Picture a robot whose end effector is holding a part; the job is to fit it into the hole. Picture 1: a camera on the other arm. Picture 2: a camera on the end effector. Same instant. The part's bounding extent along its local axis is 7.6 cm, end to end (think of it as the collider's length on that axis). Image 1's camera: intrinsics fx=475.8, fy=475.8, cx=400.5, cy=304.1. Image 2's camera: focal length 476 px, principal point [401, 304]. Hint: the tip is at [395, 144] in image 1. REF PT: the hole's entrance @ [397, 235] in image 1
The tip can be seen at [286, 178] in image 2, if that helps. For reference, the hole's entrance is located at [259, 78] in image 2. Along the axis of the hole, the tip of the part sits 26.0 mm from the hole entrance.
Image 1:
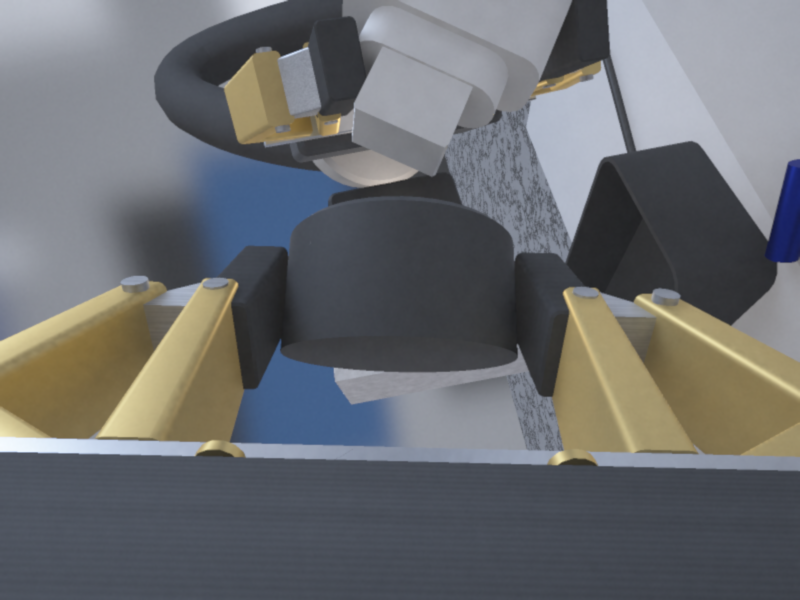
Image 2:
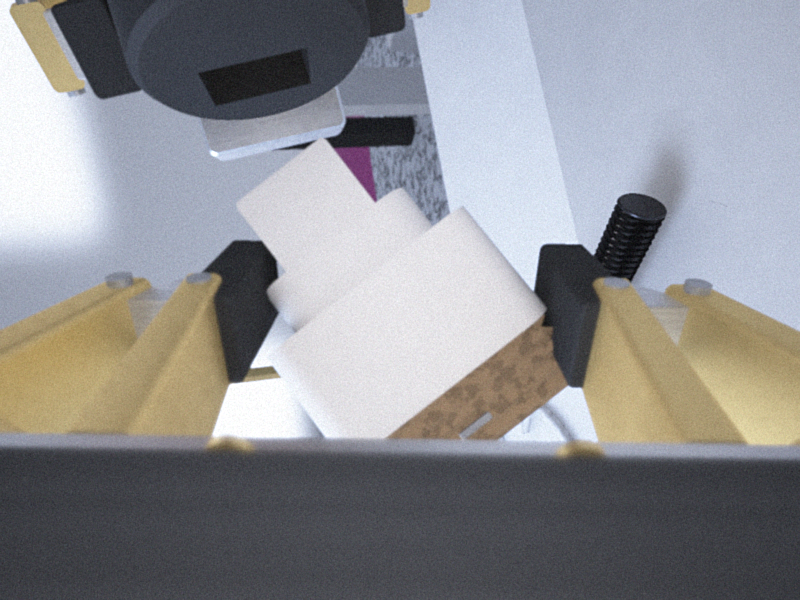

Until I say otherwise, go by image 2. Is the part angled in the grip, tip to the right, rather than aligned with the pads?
No
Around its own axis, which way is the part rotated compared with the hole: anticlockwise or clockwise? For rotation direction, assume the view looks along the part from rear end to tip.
Anticlockwise
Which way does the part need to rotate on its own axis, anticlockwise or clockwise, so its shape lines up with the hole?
Clockwise
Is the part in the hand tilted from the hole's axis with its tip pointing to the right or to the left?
Left
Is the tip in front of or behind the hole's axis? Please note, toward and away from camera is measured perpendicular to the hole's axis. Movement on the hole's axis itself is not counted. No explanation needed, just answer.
In front
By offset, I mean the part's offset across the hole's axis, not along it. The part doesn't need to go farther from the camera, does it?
Yes, it does.
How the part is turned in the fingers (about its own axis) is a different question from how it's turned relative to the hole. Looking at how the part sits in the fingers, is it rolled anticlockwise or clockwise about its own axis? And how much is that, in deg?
1° clockwise
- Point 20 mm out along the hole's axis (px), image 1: [399, 161]
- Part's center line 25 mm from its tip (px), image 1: [429, 70]
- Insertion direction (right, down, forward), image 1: [-0.02, 0.97, -0.26]
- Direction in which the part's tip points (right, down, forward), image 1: [-0.36, 0.89, -0.27]
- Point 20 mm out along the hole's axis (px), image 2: [283, 156]
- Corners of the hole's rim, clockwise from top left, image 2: [197, 72], [307, 47], [311, 83], [215, 106]
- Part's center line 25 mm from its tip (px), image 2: [350, 261]
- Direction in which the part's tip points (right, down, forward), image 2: [-0.61, -0.79, 0.00]
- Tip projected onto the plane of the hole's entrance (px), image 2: [253, 75]
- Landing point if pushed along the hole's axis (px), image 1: [393, 238]
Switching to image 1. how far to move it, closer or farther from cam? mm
closer, 2 mm
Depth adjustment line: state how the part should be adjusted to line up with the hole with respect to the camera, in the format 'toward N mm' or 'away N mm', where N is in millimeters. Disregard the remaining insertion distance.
toward 2 mm
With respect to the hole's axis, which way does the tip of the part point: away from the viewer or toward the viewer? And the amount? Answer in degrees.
1° toward
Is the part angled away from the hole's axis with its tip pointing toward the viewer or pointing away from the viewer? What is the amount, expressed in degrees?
1° toward
